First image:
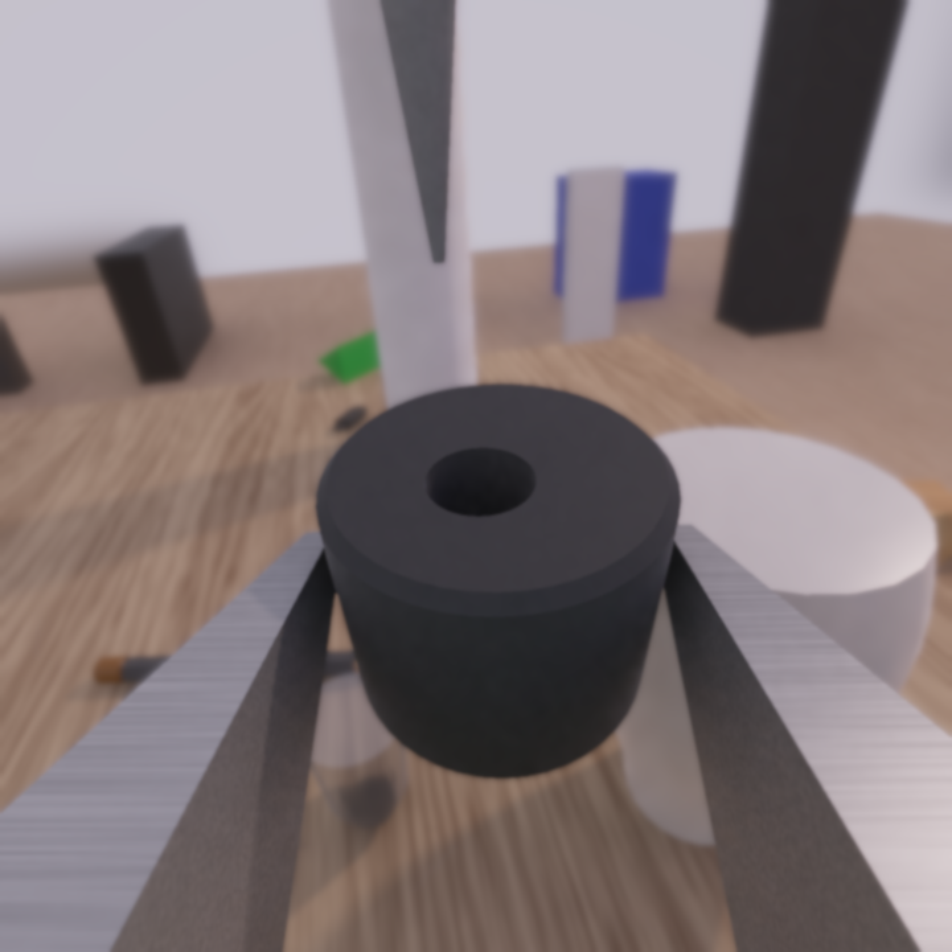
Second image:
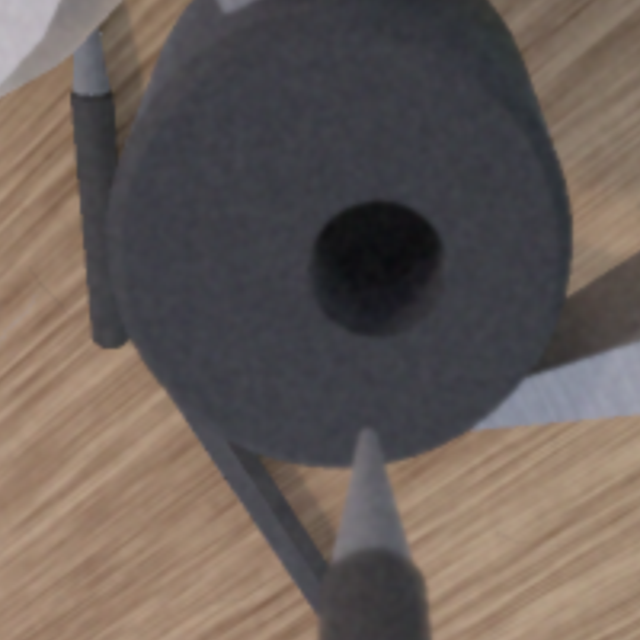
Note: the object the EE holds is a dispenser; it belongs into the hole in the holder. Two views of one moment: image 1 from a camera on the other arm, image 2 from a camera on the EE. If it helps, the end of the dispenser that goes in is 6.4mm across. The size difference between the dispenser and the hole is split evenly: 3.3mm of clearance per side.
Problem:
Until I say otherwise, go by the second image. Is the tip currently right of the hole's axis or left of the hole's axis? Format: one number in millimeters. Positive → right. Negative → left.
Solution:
-1.4
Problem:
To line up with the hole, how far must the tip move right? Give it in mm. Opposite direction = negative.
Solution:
+1.4
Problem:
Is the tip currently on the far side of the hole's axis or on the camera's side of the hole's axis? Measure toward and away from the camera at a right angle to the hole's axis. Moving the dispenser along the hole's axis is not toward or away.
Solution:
Far side
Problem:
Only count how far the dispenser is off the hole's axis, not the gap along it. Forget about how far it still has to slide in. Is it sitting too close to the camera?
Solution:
No
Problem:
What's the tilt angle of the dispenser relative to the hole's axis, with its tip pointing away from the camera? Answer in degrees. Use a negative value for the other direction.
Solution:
0
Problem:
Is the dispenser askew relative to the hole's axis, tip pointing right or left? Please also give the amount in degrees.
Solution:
0°
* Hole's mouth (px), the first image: (480, 479)
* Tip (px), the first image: (439, 261)
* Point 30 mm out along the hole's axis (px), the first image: (468, 203)
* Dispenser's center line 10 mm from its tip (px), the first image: (429, 143)
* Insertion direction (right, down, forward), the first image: [0.04, 0.79, 0.61]
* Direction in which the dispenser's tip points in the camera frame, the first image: [0.04, 0.79, 0.61]
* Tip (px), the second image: (367, 436)
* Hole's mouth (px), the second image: (377, 271)
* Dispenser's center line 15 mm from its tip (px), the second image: (371, 533)
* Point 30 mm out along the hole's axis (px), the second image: (384, 422)
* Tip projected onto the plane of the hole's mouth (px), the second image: (364, 313)
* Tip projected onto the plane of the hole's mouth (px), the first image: (454, 465)
